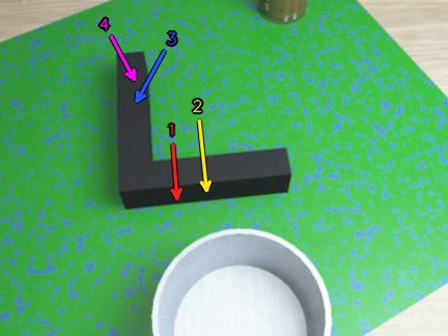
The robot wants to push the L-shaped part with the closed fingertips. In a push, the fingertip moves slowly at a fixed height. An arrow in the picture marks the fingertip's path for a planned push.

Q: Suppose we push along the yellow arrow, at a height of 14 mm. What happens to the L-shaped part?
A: It slides, and turns clockwise by about 15° (seen from above).
